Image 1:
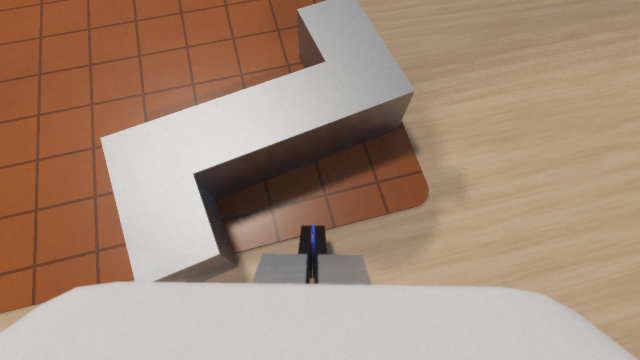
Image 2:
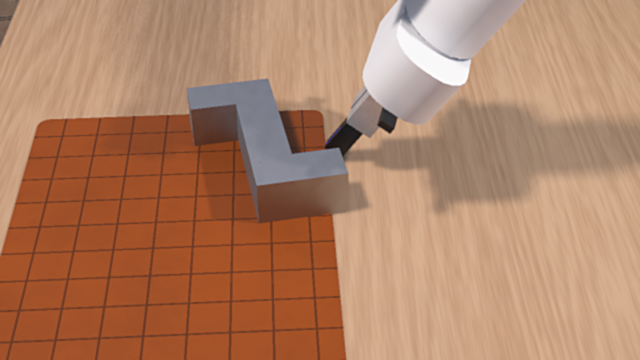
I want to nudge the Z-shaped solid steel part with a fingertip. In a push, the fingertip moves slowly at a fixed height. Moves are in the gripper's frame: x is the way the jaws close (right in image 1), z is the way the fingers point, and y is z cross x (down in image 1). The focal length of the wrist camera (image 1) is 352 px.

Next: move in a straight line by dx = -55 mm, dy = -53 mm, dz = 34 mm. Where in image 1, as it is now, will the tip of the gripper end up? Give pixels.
(205, 112)

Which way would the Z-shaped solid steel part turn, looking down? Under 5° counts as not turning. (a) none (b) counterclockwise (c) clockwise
c

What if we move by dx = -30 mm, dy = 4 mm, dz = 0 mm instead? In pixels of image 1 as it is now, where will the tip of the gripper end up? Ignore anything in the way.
(244, 247)
